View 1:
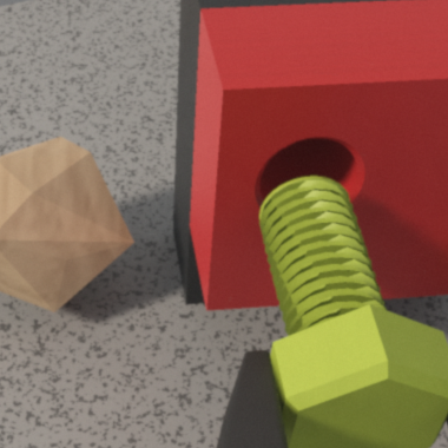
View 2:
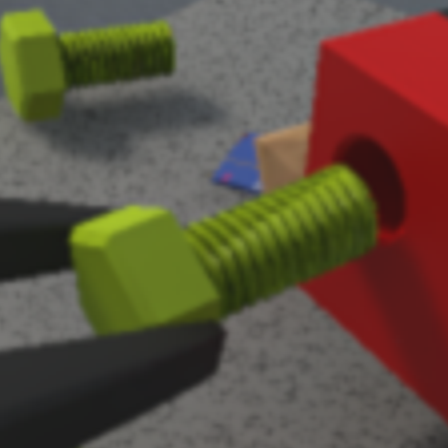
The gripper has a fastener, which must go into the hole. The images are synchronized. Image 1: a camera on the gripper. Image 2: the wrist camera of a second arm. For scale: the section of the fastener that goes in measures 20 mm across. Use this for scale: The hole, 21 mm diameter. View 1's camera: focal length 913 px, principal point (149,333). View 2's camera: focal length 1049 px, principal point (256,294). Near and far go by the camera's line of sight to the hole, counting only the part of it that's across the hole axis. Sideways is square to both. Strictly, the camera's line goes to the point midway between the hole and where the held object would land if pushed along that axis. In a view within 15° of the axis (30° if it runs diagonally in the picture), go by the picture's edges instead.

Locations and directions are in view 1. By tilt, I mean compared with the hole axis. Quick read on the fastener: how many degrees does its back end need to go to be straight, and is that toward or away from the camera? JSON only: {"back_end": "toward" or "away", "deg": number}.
{"back_end": "toward", "deg": 4}
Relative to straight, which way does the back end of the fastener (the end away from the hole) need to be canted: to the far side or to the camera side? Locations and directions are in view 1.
Camera side
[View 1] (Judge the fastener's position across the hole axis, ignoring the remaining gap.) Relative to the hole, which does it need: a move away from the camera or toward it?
toward
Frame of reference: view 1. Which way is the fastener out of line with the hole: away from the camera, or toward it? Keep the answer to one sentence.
It is out of line away from the camera.
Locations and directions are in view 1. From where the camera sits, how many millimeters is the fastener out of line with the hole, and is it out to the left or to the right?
3 mm, to the left
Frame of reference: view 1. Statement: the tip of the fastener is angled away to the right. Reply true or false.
true
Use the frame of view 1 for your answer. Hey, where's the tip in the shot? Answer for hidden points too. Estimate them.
(303,208)
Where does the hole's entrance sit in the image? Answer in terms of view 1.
(309,183)
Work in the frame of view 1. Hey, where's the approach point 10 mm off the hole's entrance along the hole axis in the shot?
(320,213)
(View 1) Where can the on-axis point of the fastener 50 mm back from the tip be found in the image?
(358,400)
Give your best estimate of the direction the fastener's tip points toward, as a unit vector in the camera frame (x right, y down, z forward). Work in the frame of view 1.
[-0.10, -0.78, 0.62]
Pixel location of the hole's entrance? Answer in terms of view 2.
(367,190)
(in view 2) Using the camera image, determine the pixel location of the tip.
(350,210)
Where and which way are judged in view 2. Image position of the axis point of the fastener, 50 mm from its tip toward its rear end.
(140,301)
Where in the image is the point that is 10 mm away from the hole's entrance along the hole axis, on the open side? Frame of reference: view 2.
(328,204)
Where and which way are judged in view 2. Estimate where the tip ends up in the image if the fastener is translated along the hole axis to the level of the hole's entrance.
(360,206)
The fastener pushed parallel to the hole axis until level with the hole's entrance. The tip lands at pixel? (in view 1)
(300,200)
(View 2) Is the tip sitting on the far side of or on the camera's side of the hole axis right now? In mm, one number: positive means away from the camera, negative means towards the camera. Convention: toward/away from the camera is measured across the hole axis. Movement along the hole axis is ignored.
4
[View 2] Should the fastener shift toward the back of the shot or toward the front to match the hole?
Toward the front
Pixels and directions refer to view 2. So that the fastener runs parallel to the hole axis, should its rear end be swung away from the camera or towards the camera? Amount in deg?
Towards, 3°
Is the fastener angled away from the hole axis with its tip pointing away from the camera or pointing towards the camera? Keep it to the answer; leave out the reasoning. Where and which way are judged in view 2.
Towards
